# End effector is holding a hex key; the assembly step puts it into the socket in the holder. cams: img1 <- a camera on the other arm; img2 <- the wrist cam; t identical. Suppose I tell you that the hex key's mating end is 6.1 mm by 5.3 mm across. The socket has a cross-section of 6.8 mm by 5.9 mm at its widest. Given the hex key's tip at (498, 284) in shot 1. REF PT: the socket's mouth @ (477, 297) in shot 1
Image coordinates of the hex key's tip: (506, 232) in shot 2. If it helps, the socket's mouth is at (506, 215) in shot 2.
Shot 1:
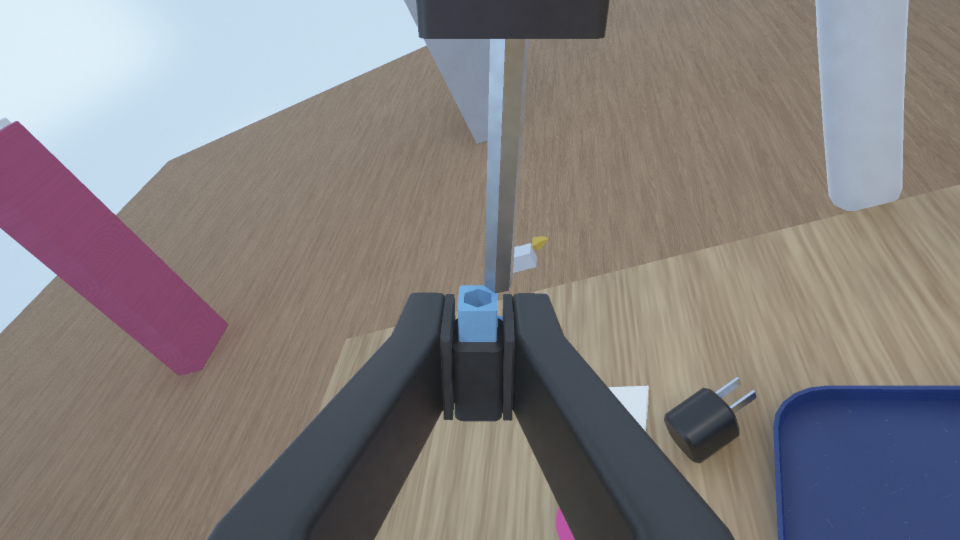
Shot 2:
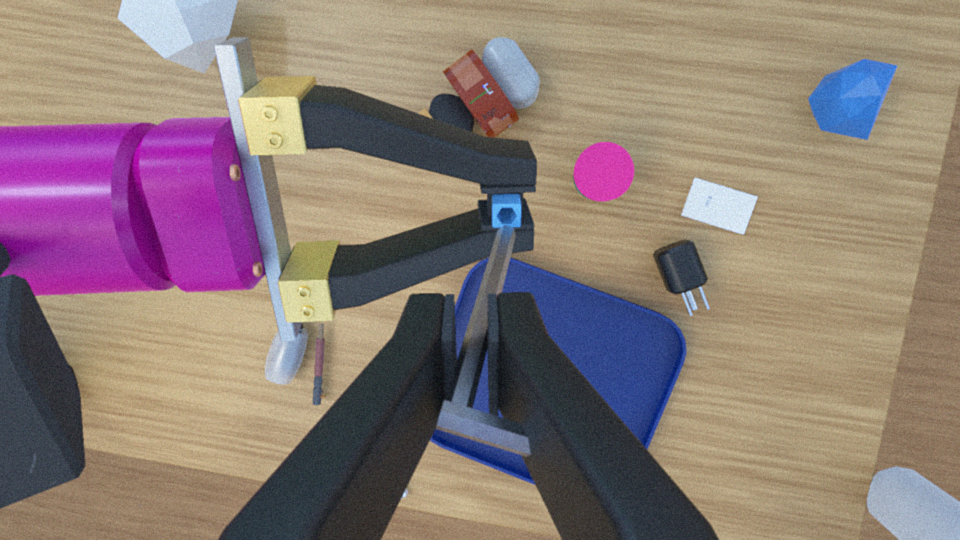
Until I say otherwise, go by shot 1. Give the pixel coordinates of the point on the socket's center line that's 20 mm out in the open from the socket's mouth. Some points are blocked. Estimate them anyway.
(477, 214)
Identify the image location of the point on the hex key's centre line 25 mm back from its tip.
(502, 186)
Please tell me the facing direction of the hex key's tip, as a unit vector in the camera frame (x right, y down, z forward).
[-0.01, 0.73, 0.68]
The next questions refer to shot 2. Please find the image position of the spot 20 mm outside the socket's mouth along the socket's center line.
(509, 243)
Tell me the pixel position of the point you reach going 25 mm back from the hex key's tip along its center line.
(495, 271)
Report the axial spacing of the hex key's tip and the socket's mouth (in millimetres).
3
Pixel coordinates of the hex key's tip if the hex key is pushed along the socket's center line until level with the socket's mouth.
(506, 227)
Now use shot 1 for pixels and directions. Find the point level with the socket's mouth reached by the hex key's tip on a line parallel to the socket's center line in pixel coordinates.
(498, 298)
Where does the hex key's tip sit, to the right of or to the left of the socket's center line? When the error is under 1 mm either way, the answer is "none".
right
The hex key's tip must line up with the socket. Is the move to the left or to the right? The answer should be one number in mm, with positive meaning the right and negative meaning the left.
-4
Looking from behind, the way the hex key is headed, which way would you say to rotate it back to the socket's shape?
Counterclockwise.
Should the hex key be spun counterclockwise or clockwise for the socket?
Counterclockwise
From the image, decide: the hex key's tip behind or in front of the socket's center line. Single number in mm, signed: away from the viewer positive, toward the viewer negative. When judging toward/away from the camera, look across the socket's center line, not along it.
0
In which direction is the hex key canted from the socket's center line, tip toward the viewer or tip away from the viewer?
away
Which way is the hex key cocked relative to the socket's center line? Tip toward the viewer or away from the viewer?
away
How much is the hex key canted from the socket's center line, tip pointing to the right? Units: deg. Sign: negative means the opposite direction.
-1.0
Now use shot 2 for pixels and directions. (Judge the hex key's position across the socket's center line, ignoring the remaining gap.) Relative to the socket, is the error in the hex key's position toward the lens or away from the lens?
Away from the lens
